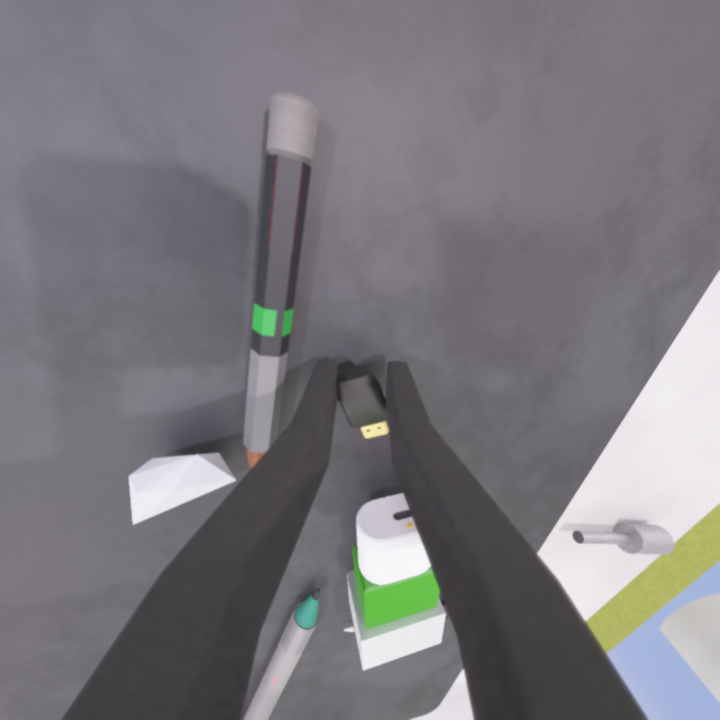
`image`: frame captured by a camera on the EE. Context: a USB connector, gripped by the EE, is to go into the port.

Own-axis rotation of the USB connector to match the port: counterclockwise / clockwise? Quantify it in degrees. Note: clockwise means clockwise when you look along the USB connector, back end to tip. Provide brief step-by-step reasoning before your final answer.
Across its tip, its midline runs from [364, 436] to [388, 430]
Matched to the port, that would run from [364, 438] to [388, 428]
So it's rolled about 15° clockwise
So: Counterclockwise, 15°
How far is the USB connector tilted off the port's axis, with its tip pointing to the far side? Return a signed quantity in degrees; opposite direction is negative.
8
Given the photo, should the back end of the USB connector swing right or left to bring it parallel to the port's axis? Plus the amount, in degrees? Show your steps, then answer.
Tip at [376, 433]
20 mm back along its center line: [356, 386]
If it were straight, that would be at [375, 379]
The difference has a component of 18.6 px left
At about 3.43 px/mm, that's 18.6 / 3.43 = 5.4 mm
Its back end leans asin(5.4 / 20) = 16° that way, so its tip points right
So: Right, 16°
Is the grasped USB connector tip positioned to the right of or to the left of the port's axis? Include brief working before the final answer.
Tip at [376, 433], port at [405, 514]
Gap along the axis ≈ 33.7 mm
Pushed straight in, it lands at [377, 506]
Its miss has a component of 27.8 px left
Scale that way ≈ 2.78 px/mm
Offset = 27.8 / 2.78 = 10.0 mm
So: Left
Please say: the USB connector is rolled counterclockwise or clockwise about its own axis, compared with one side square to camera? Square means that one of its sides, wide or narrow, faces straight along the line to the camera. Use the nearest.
Clockwise
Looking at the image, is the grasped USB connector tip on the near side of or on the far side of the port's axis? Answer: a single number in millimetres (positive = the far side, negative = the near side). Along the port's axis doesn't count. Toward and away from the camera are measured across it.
2.5
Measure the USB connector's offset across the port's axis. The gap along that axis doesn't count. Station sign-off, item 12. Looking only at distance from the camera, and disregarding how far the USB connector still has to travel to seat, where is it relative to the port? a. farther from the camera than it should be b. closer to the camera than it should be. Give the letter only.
a
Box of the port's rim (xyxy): [392, 508, 417, 520]
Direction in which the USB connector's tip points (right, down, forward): [0.31, 0.80, 0.51]
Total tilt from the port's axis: 18°
